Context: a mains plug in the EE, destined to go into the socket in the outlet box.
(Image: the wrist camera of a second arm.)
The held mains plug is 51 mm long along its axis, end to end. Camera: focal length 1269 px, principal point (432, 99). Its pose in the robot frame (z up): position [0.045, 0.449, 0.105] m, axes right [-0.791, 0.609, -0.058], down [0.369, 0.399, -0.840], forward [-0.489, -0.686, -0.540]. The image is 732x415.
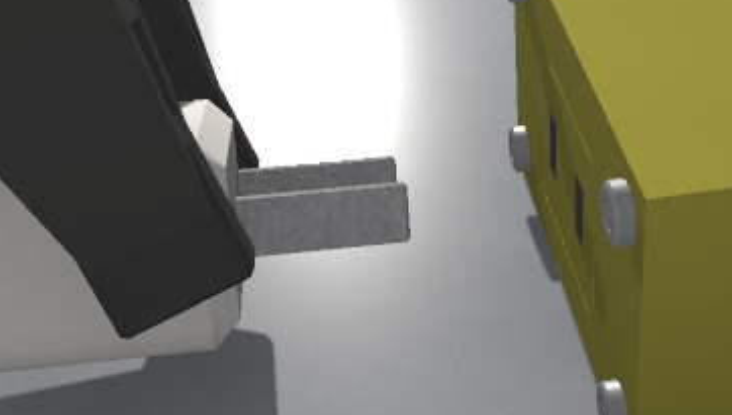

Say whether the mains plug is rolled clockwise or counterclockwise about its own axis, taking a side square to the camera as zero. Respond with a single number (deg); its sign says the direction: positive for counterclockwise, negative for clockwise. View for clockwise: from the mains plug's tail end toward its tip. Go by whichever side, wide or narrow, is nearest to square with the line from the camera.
-15
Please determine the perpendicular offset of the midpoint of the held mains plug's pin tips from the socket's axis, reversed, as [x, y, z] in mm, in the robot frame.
[0.0, 0.0, -0.4]
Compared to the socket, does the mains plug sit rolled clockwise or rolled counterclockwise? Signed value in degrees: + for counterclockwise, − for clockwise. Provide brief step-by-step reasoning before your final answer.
Across its tip, its midline runs from (400, 169) to (404, 223)
Matched to the socket, that would run from (401, 173) to (403, 219)
So it's rolled about 22° counterclockwise
Answer: 22
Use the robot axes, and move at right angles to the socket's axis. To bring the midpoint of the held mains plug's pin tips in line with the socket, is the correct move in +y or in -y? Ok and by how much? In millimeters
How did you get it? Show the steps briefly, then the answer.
Move down in the image ≈ 0.3 mm, along [0.30, 0.53, -0.80]
Move away from the camera ≈ 0.2 mm, along [-0.39, -0.70, -0.60]
y: 0.3 × 0.53 + 0.2 × -0.7 = 0.0 mm
Answer: 0.0 mm
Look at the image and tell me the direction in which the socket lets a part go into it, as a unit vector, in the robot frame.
[-0.87, 0.49, 0.00]
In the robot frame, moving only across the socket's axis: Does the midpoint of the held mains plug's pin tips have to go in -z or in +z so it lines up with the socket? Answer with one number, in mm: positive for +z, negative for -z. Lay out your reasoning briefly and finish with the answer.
Move down in the image ≈ 0.3 mm, along [0.30, 0.53, -0.80]
Move away from the camera ≈ 0.2 mm, along [-0.39, -0.70, -0.60]
z: 0.3 × -0.8 + 0.2 × -0.6 = -0.4 mm
Answer: -0.4
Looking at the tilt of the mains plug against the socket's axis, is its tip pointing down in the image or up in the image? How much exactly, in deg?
down, 2 deg
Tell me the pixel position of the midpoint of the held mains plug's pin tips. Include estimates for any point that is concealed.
(402, 196)
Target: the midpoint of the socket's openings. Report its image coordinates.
(565, 177)
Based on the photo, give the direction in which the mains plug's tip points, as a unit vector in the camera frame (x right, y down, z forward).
[0.99, -0.08, 0.11]
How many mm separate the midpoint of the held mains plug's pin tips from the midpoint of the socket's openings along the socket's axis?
18.7 mm
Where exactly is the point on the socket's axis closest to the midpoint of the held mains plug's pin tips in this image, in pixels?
(402, 199)
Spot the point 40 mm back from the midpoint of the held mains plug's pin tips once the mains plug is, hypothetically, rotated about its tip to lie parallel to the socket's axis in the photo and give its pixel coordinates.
(40, 245)
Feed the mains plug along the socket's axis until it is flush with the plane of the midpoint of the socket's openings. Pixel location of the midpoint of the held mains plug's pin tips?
(565, 174)
